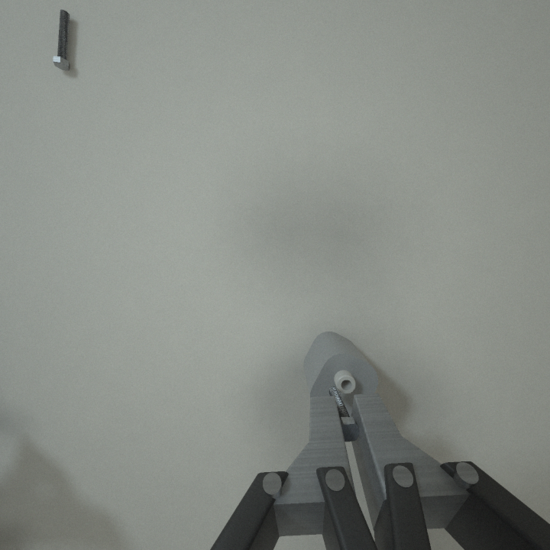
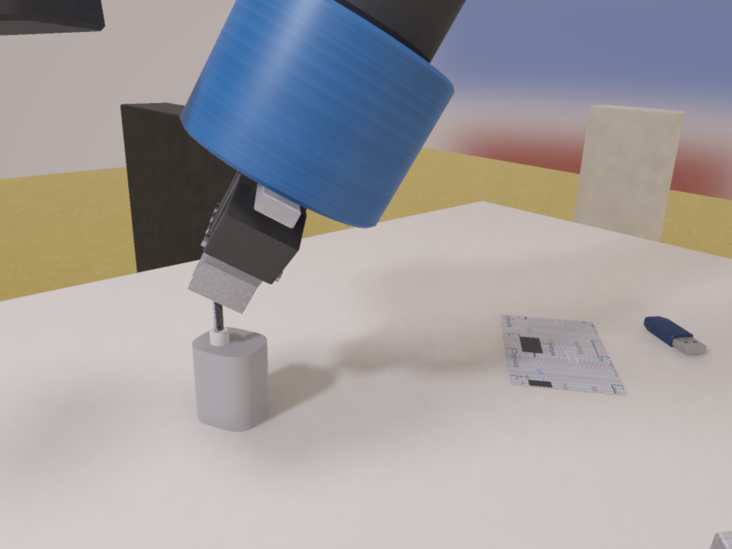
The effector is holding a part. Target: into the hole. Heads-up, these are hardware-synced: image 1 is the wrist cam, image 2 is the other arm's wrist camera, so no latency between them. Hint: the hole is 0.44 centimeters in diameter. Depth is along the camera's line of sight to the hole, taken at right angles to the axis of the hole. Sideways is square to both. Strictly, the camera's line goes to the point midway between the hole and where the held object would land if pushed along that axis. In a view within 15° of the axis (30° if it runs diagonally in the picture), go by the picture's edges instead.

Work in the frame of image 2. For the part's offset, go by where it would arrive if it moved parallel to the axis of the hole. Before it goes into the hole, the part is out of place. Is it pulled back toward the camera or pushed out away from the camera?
Pulled back
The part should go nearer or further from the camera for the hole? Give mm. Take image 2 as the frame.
Further, 6 mm.
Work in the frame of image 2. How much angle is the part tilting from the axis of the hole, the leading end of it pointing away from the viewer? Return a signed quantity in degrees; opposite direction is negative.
0.4
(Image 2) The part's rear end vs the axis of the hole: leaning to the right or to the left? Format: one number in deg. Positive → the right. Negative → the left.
-0.1
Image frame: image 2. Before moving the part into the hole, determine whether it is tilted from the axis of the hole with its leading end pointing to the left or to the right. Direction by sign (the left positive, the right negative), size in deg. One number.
-0.1
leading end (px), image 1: (333, 390)
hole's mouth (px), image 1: (346, 385)
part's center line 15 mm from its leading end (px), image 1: (341, 412)
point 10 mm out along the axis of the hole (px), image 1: (352, 397)
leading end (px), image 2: (219, 329)
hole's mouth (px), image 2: (219, 330)
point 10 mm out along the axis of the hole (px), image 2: (217, 307)
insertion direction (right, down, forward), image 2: [-0.03, 0.94, 0.34]
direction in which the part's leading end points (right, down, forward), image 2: [-0.03, 0.94, 0.34]
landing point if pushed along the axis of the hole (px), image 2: (219, 336)
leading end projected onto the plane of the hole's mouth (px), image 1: (332, 387)
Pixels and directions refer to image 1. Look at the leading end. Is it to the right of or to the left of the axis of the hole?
left
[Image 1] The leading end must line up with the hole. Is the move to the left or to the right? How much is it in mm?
right, 6 mm
